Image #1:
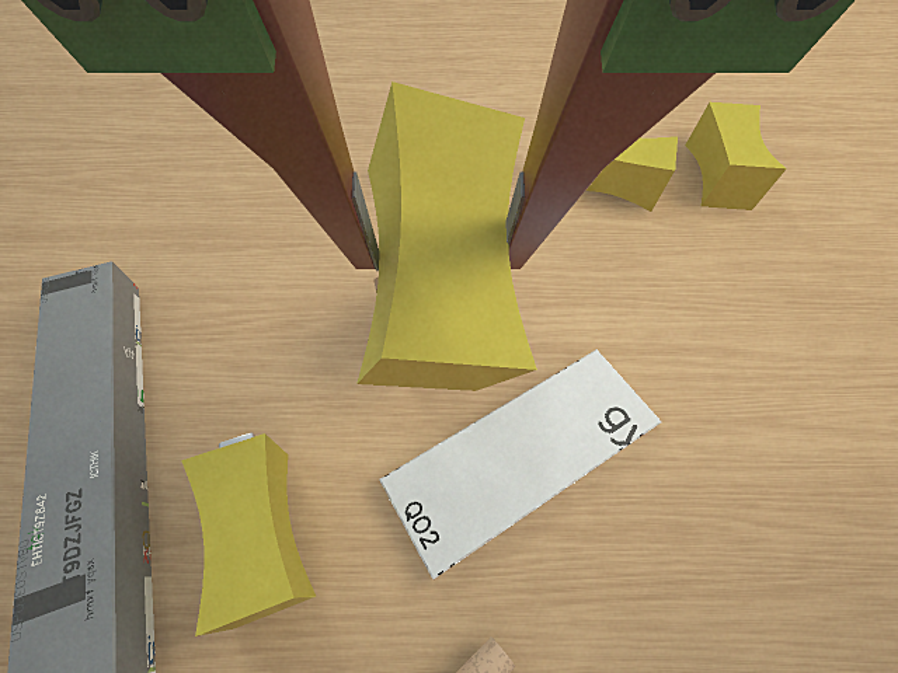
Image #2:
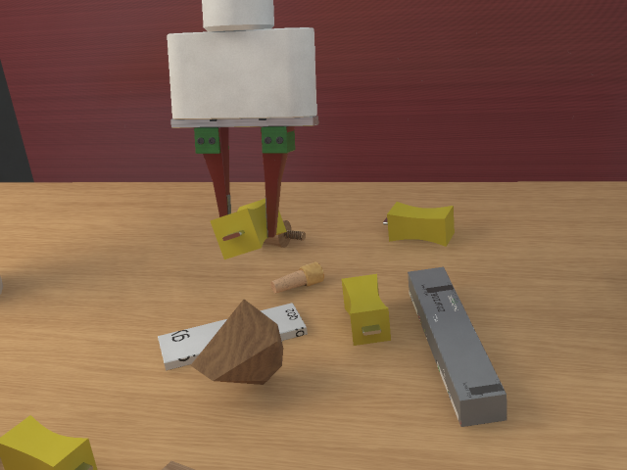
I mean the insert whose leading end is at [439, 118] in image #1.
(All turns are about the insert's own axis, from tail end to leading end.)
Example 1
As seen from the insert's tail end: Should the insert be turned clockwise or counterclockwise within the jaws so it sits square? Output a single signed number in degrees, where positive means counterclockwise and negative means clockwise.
+18
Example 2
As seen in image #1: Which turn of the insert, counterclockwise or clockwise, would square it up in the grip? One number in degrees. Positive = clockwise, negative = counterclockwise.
-18
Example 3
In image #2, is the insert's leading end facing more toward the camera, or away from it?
Toward
